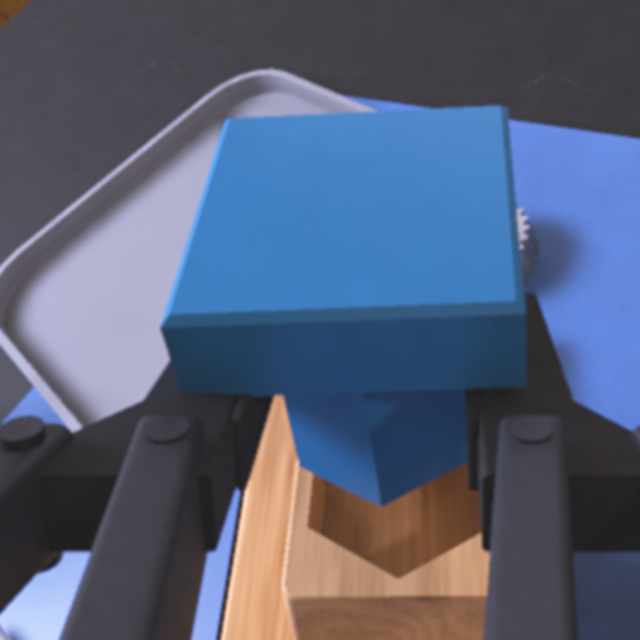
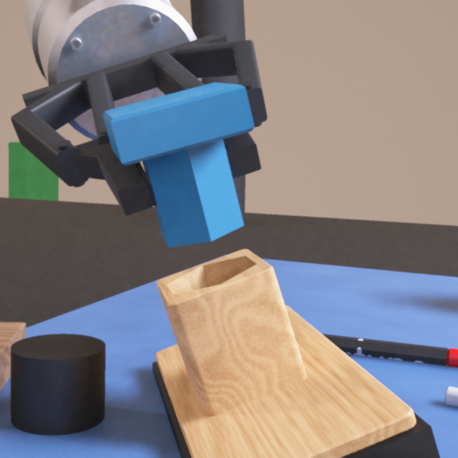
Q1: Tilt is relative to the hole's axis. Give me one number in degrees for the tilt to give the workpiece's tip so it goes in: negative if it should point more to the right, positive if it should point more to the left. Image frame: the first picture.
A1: +2.8°
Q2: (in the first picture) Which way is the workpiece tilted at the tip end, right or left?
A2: Right
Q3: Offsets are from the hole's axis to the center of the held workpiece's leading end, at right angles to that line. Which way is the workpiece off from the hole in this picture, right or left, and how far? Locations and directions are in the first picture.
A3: Left, 1.8 mm
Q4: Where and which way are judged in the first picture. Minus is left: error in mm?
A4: -1.8 mm
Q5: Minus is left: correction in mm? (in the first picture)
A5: 1.8 mm
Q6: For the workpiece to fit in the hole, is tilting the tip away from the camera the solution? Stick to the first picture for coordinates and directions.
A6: Yes
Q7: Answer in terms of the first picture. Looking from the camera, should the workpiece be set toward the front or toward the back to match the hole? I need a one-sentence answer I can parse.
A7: It should be set toward the front.
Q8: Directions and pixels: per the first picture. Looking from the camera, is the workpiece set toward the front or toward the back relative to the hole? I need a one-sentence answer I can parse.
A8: It is set toward the back.
